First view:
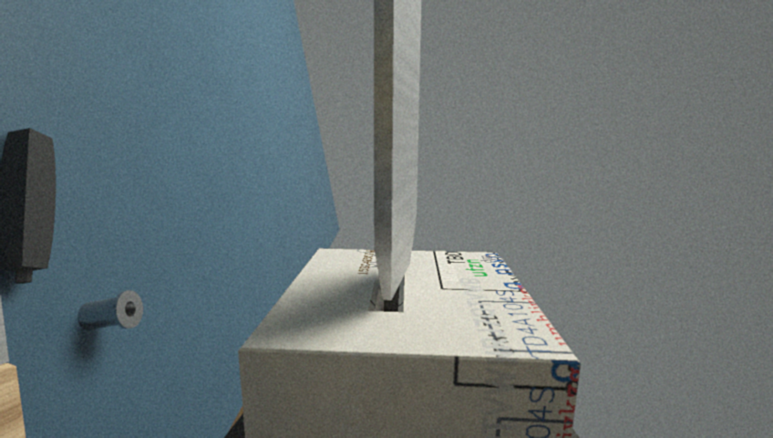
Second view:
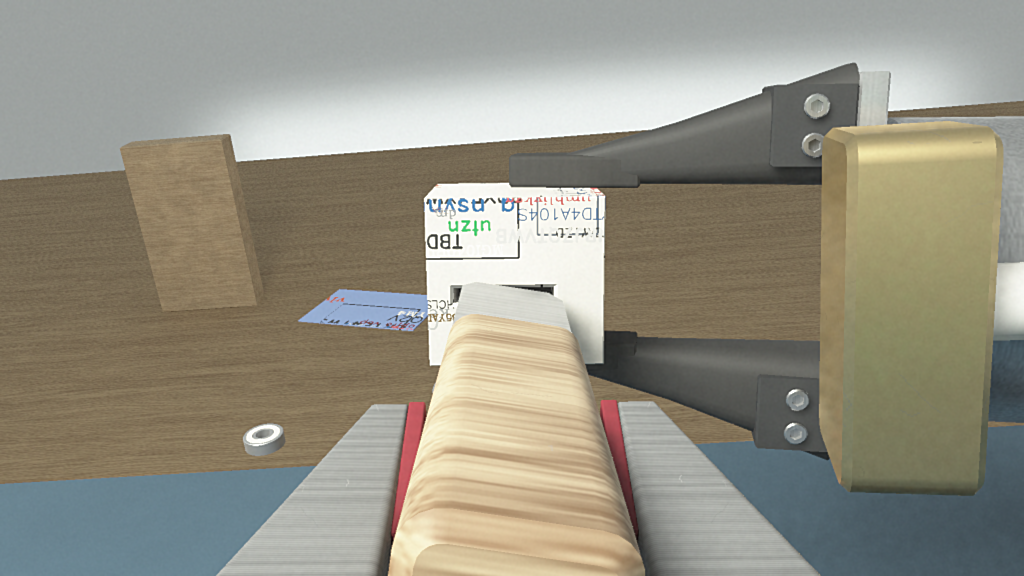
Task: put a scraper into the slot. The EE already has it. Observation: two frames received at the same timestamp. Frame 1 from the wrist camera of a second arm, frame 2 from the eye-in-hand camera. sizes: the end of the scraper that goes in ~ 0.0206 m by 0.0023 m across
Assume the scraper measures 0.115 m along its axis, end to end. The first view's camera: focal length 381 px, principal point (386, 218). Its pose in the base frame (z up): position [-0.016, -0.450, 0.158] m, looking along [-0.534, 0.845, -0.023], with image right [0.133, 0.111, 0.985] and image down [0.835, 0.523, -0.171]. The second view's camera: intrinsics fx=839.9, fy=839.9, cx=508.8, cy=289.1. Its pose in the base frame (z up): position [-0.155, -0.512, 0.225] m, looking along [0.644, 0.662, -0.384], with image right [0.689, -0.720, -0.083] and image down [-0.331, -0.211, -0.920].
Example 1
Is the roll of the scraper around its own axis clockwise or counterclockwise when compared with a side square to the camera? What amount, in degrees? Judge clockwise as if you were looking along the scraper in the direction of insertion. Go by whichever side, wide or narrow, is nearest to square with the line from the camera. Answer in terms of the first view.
Clockwise, 11°

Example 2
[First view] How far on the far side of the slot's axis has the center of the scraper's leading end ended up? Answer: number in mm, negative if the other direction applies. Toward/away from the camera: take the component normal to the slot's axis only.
-2

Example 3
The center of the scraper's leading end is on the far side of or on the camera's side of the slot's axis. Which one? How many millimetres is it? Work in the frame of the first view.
Camera's side, 2 mm

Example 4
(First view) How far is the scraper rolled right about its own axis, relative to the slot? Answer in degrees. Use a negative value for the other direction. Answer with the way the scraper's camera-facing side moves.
-10

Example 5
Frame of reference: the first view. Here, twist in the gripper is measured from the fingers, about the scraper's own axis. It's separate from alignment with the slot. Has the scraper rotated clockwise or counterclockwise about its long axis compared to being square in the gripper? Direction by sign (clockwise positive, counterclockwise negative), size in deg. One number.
10
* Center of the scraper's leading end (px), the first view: (398, 279)
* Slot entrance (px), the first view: (389, 279)
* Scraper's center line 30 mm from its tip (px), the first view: (400, 77)
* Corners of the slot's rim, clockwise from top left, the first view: (384, 258), (401, 258), (398, 309), (373, 308)
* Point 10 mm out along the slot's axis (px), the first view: (390, 219)
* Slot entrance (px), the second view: (503, 295)
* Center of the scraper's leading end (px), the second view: (511, 289)
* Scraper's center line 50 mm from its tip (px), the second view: (512, 359)
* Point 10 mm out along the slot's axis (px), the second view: (503, 306)
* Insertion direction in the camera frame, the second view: [0.00, -0.21, 0.98]
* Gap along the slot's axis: 1 mm
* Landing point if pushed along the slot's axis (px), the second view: (511, 289)
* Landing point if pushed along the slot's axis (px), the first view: (398, 283)
